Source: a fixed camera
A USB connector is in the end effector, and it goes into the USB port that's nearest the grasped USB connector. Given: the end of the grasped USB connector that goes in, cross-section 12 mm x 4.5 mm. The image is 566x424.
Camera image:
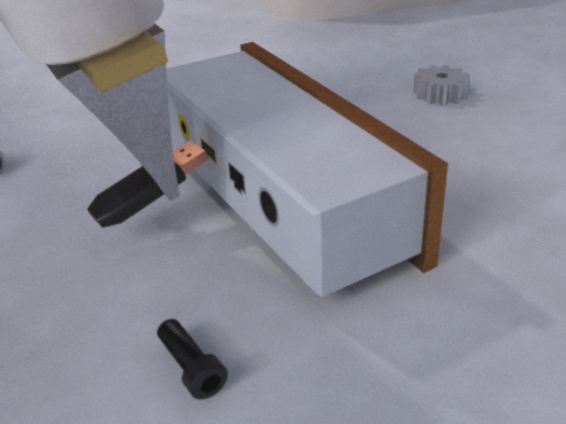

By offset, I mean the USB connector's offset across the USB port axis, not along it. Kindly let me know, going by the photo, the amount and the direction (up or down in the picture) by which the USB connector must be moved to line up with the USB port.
Down, 1.4 mm
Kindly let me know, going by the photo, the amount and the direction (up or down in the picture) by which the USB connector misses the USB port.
Up, 1.4 mm
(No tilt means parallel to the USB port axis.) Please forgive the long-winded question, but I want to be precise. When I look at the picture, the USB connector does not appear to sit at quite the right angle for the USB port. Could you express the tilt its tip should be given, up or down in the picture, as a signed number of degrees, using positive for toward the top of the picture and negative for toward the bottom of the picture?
-16.0°
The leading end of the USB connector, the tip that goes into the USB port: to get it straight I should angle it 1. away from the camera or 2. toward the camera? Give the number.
1
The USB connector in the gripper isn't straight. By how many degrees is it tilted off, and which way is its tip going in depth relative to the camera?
2.9°, tip toward the camera
